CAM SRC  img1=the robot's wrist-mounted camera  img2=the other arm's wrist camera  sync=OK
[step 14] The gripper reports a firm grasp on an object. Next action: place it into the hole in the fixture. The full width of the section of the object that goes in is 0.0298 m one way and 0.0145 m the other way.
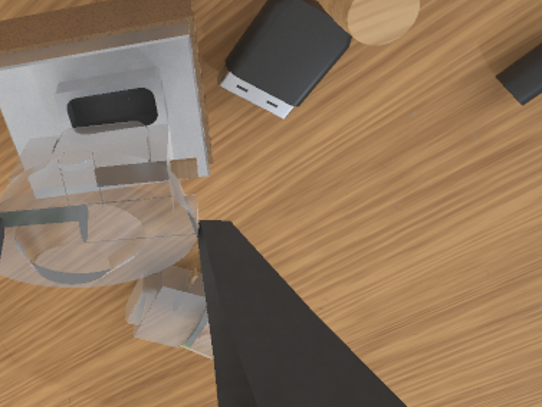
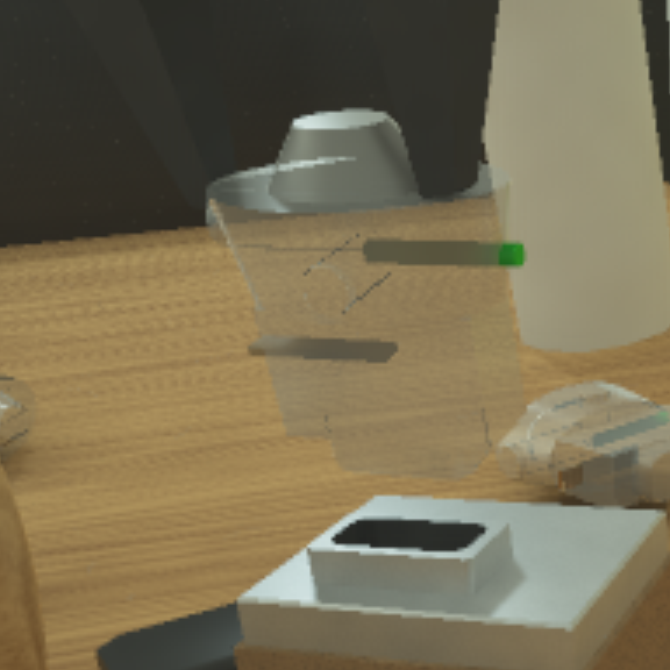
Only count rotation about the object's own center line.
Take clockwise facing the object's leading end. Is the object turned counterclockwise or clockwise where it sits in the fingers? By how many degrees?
clockwise, 11°
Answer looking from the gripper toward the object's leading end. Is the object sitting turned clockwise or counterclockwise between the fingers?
counterclockwise
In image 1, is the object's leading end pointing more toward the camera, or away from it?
away
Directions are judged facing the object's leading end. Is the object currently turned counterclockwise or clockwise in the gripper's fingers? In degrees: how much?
clockwise, 11°
